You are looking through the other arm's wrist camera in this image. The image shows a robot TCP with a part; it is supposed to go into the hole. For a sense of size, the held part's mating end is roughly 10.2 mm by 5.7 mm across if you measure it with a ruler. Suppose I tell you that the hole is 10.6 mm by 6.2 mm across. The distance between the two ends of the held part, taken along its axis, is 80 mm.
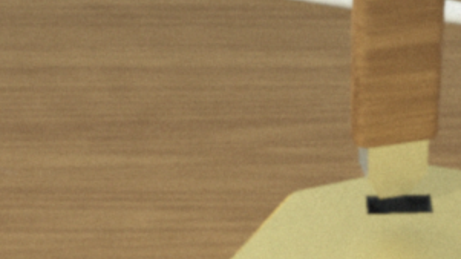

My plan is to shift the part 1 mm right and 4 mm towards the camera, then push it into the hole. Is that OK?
No. That move goes the wrong way. Tilt the part's upper end 11° away from the camera, pivoting on its leading end. Roll it 13° clockwise, as seen from its upper end. Shift the part 1 mm right and 4 mm away from the camera. Then slide it straight in.
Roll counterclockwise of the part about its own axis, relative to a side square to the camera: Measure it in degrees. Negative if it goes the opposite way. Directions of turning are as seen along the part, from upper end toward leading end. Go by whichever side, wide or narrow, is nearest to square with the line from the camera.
17
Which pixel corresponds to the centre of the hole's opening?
[399, 204]
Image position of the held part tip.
[392, 191]
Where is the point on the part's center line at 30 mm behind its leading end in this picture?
[397, 45]
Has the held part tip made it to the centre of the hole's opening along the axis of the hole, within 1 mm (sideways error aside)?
no
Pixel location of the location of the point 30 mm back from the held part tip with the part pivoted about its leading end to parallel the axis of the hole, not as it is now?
[393, 28]
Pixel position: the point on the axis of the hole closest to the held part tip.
[399, 179]
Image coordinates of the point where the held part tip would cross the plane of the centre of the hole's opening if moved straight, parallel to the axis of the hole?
[391, 216]
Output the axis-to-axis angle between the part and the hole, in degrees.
11°
